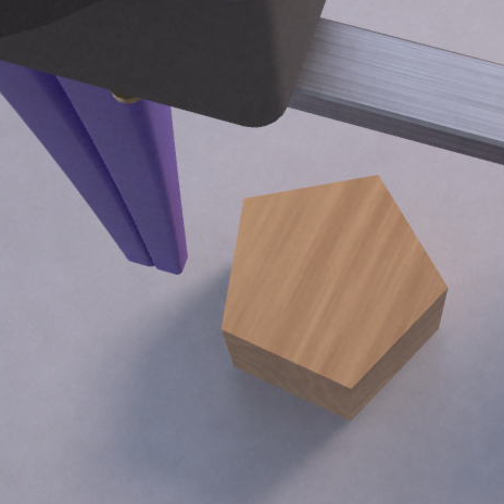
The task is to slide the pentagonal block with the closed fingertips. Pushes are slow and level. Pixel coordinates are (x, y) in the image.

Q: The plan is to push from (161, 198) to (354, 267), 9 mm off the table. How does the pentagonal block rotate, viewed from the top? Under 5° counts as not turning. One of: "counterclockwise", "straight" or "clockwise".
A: clockwise
